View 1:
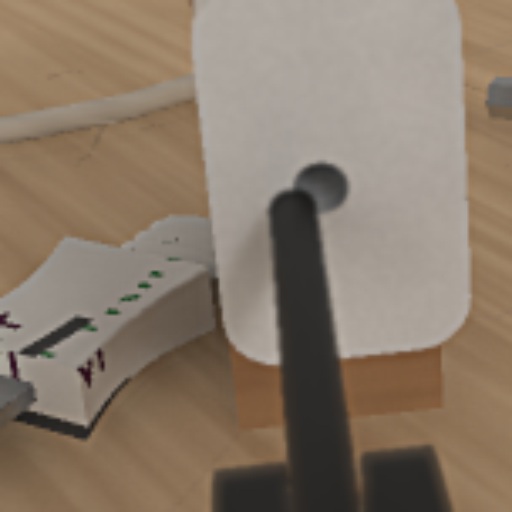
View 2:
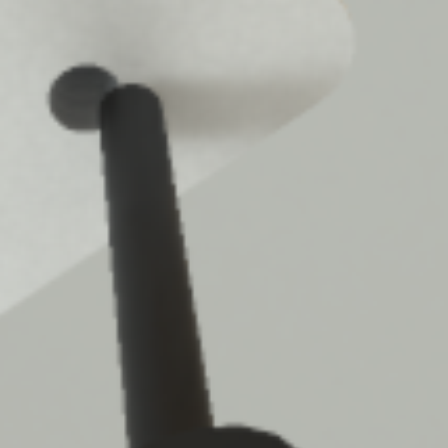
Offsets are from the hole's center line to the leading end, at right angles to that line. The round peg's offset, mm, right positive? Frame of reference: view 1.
-2.5 mm

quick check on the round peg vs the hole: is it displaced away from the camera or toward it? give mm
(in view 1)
away from the camera, 1.6 mm

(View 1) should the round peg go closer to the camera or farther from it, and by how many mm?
closer to the camera, 1.6 mm

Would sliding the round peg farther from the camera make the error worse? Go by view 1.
Yes
